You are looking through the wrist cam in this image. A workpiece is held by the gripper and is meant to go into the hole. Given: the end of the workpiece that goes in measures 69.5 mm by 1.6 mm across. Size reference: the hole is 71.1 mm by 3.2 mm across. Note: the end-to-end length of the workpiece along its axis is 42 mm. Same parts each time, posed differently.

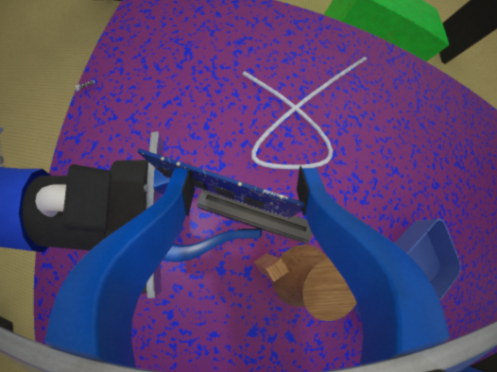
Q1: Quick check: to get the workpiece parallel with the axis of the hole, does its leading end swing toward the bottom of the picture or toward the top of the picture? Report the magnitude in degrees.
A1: 0°

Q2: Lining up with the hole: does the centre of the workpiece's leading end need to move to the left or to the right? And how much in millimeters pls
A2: 17.4 mm right

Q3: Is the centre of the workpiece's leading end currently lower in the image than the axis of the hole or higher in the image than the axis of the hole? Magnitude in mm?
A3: 4.2 mm higher

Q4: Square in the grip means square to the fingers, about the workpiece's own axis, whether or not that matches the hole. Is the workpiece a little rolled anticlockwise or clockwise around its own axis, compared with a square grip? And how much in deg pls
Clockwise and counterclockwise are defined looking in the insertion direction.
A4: 19° clockwise

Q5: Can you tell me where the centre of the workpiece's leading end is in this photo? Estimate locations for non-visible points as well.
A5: (226, 196)

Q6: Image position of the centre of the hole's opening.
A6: (256, 213)

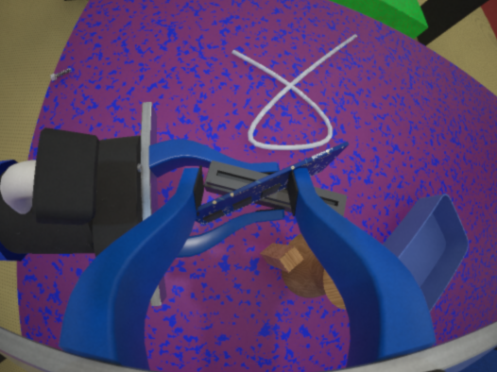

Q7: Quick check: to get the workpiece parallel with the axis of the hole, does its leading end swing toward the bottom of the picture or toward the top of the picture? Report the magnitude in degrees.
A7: 1° up

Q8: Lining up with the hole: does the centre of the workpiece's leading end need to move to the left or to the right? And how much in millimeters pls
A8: 9.3 mm right

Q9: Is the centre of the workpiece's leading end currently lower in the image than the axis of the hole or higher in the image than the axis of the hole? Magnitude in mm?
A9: 5.4 mm lower

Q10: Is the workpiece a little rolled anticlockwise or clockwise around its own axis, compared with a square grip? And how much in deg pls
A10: 24° anticlockwise

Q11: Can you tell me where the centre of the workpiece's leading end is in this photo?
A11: (263, 196)

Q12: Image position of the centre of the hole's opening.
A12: (279, 188)
